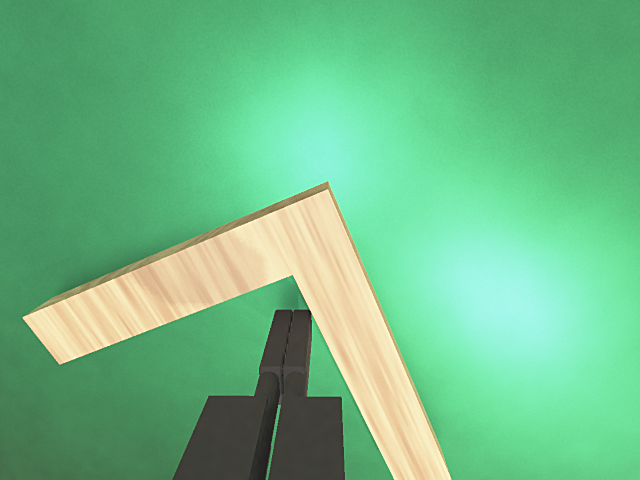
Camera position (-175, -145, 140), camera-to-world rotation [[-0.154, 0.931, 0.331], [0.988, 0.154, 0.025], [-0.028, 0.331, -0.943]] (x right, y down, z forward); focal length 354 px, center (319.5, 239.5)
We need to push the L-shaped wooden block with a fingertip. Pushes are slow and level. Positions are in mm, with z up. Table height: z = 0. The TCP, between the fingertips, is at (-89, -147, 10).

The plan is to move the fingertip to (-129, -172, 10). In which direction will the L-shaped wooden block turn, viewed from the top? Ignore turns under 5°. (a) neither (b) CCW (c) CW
a

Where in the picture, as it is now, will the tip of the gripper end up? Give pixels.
(241, 228)
